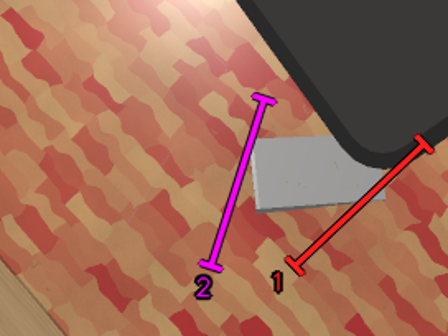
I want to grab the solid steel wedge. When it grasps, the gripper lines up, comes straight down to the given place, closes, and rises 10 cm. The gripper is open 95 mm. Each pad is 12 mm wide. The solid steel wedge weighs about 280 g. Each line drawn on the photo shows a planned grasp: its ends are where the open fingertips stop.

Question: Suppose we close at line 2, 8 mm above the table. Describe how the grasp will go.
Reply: It slips out as the fingers close.
